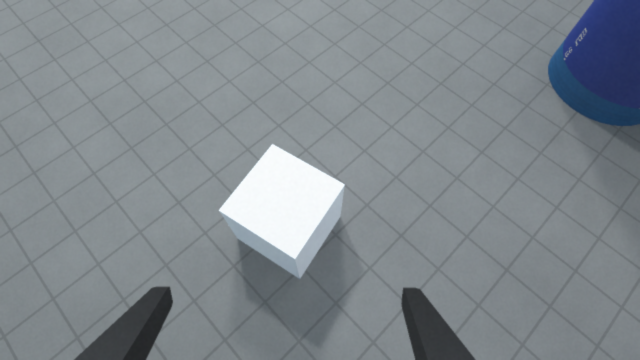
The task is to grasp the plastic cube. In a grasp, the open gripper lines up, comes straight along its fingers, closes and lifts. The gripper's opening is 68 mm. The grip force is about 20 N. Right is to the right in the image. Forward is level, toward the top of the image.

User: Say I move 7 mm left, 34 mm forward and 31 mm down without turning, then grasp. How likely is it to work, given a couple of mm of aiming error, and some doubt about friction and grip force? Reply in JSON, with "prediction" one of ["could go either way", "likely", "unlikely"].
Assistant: {"prediction": "likely"}

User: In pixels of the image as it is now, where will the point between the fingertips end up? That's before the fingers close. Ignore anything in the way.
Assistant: [278, 221]

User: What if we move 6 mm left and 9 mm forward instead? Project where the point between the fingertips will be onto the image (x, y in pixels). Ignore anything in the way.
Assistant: [268, 263]

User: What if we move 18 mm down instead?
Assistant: [290, 303]
